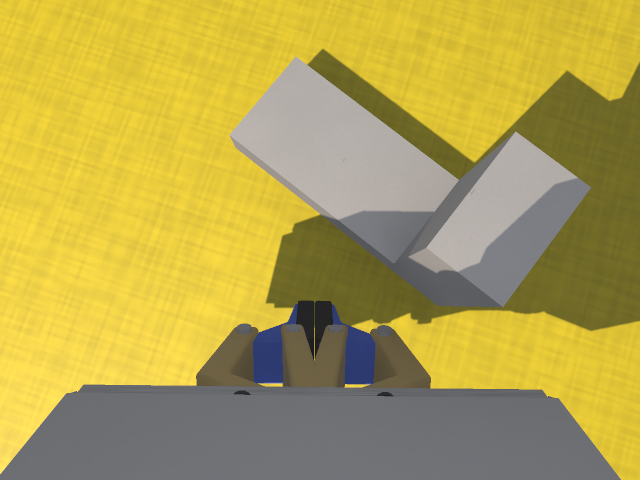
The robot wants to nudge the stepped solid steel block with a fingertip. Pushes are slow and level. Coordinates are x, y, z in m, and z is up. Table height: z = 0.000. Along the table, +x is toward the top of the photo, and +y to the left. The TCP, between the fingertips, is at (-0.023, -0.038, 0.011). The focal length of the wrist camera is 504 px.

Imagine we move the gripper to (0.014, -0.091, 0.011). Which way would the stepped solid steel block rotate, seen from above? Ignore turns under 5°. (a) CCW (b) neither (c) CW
a

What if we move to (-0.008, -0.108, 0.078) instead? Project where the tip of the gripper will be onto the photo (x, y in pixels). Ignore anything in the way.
(615, 267)

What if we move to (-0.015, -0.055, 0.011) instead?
(360, 299)
